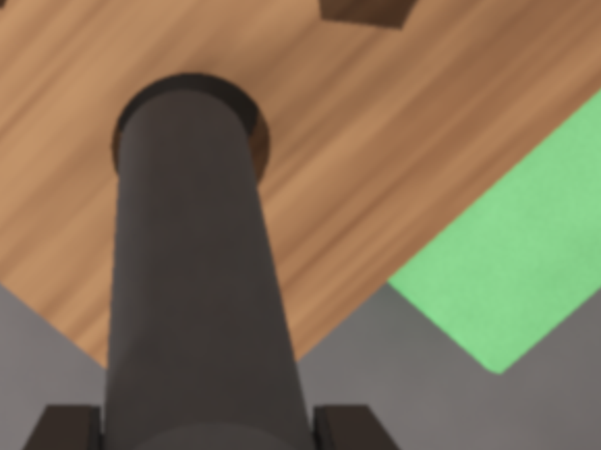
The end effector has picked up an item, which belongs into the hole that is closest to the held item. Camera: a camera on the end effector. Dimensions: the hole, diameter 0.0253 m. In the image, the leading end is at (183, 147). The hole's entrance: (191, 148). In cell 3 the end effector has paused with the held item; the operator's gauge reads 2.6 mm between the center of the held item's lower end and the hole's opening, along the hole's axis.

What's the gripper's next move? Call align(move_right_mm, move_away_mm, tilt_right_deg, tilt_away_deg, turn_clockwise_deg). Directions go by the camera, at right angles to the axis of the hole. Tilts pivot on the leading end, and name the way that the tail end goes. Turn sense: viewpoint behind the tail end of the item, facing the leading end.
align(1.1, 1.3, 0, 0, 0)

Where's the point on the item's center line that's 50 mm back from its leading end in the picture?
(195, 294)

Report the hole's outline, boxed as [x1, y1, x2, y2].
[111, 72, 270, 221]

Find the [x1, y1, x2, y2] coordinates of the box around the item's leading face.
[133, 99, 234, 193]

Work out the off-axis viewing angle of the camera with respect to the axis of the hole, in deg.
21 deg

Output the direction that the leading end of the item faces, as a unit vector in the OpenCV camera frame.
[0.00, -0.35, 0.94]

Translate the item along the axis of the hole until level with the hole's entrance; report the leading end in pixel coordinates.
(183, 141)
